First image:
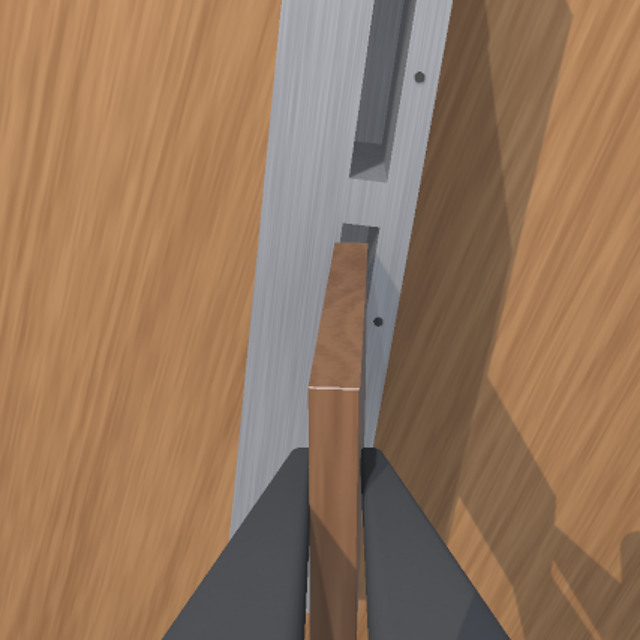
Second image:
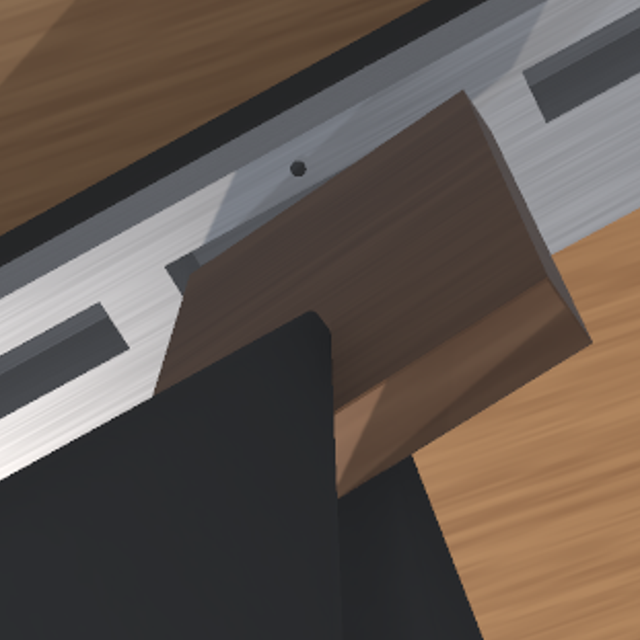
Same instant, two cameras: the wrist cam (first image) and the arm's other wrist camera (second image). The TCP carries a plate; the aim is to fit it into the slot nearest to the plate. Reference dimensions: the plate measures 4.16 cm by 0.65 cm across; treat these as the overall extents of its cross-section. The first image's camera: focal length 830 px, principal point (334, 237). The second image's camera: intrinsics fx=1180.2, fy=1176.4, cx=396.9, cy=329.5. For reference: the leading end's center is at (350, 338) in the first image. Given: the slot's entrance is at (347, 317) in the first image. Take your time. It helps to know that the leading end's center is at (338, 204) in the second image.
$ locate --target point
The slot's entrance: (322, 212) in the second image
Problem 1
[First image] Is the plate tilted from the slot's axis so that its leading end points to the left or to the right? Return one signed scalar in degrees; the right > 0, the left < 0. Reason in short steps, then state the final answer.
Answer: Leading end at (350, 338)
50 mm back along its center line: (338, 476)
If it were straight, that would be at (352, 510)
The difference has a component of 14.3 px to the left
At about 6.73 px/mm, that's 14.3 / 6.73 = 2.1 mm
Its rear end leans asin(2.1 / 50) = 2° that way, so its leading end points to the right
=> 2

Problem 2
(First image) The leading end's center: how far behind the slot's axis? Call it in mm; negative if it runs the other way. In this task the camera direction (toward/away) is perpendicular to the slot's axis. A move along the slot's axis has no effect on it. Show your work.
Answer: The first image: leading end at (350, 338), slot at (347, 317)
The second image: leading end at (338, 204), slot at (322, 212)
Let g be the gap along the axis, d the offset away from the first image's camera, and s the offset to the right in the first image
s ≈ 0.6 mm
In the first image it looks 4.3 mm out along the axis: 0.49 g + 0.87 d = 4.3
In the second image it looks 2.1 mm across the axis (right is positive): 0.94 d - 0.35 s = 2.1
Solving: g = 4.4 mm, d = 2.5 mm
=> 2.5

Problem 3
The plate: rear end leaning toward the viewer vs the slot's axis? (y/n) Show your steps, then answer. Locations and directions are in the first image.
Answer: Leading end at (350, 338)
50 mm back along its center line: (338, 476)
If it were straight, that would be at (352, 510)
The difference has a component of 32.1 px toward the viewer
At about 5.29 px/mm, that's 32.1 / 5.29 = 6.1 mm
Its rear end leans asin(6.1 / 50) = 7° that way, so its leading end points away from the viewer
=> Yes

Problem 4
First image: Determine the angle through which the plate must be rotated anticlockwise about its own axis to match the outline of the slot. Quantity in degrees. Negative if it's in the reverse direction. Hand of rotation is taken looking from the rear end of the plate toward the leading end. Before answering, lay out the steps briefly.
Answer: Across its leading end, its midline runs from (334, 338) to (366, 339)
Matched to the slot, that would run from (334, 336) to (366, 340)
So it's rolled about 7° anticlockwise
=> -7
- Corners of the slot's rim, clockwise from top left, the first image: (342, 222), (379, 227), (351, 403), (317, 399)
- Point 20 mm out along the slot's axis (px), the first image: (347, 370)
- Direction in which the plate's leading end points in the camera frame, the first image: [0.05, -0.29, 0.96]
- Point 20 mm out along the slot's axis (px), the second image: (334, 250)
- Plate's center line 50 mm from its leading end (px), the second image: (339, 383)
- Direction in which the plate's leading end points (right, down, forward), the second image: [-0.05, -0.41, 0.91]
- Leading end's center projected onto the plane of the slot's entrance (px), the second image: (335, 197)
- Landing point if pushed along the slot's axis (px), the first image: (350, 328)
